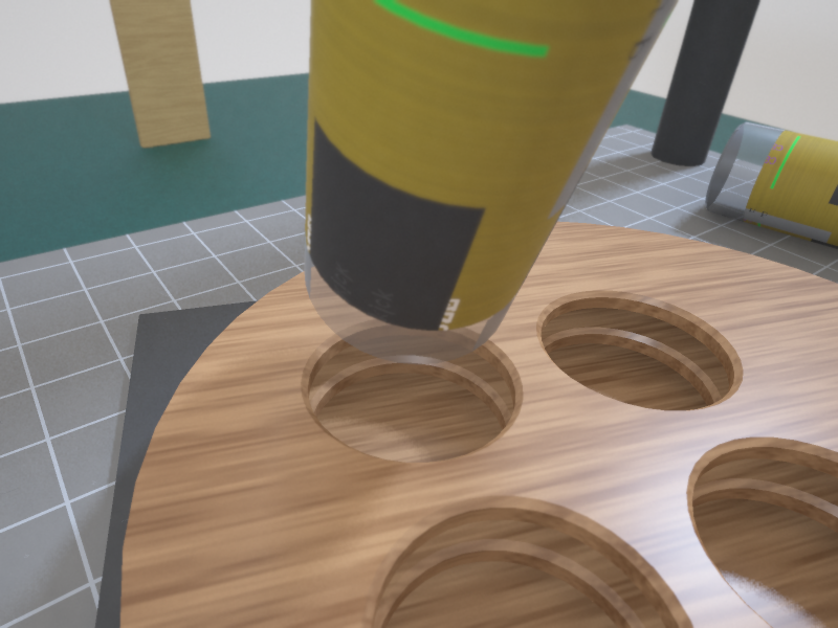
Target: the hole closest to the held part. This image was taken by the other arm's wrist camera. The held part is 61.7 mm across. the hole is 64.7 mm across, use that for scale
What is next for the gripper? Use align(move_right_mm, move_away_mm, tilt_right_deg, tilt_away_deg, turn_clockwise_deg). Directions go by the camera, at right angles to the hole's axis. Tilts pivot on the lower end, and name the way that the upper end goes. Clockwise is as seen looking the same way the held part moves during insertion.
align(3.2, -12.0, -8, 21, 0)

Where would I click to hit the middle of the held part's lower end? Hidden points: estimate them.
(408, 277)

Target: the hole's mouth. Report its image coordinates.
(412, 378)

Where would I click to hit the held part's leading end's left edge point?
(312, 263)

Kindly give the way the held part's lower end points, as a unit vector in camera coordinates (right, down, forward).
[-0.16, 0.55, 0.82]

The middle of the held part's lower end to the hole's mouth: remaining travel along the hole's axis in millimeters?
29.1 mm

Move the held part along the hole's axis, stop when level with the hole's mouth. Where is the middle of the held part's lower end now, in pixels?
(404, 353)
